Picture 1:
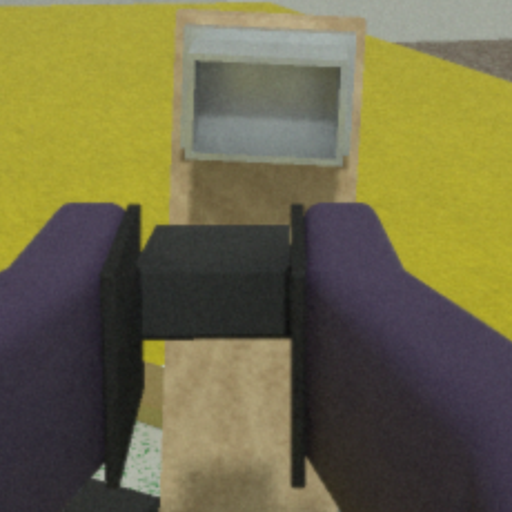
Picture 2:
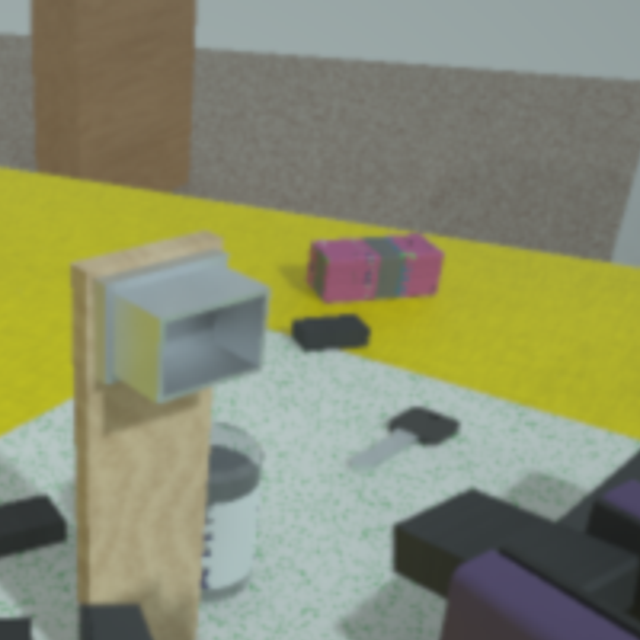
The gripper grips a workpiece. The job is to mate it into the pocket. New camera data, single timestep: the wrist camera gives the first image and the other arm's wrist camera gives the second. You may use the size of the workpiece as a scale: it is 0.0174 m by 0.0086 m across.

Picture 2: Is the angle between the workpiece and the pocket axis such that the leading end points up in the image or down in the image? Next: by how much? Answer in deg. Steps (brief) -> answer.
Leading end at (427, 526)
10 mm back along its center line: (479, 551)
If it were straight, that would be at (478, 558)
The difference has a component of 6.6 px up in the image
At about 6.65 px/mm, that's 6.6 / 6.65 = 1.0 mm
Its tail end leans asin(1.0 / 10) = 6° that way, so its leading end points down in the image
So: 6° down
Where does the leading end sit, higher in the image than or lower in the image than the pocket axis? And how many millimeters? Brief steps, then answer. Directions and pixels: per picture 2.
Leading end at (427, 526), pocket at (213, 345)
Gap along the axis ≈ 62.0 mm
Pushed straight in, it lands at (194, 382)
Its miss has a component of 41.5 px down in the image
Scale that way ≈ 4.99 px/mm
Offset = 41.5 / 4.99 = 8.3 mm
So: 8.3 mm lower
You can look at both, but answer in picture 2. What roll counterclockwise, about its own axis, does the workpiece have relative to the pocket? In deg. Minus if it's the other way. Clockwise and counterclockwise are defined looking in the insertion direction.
+3
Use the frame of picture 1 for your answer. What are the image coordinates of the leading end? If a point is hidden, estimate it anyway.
(222, 256)
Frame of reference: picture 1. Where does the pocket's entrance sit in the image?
(266, 110)
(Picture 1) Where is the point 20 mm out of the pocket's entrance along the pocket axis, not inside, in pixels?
(264, 135)
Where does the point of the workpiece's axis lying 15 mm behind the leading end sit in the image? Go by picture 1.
(218, 278)
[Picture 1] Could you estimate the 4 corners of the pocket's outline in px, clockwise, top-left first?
(195, 60), (341, 67), (336, 159), (191, 152)
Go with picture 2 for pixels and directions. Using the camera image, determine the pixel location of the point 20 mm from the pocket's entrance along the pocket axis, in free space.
(279, 382)
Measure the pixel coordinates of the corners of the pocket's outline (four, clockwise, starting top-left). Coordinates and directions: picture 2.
(164, 322), (265, 294), (258, 367), (162, 397)
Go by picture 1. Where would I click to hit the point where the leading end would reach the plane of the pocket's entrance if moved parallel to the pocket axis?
(238, 149)
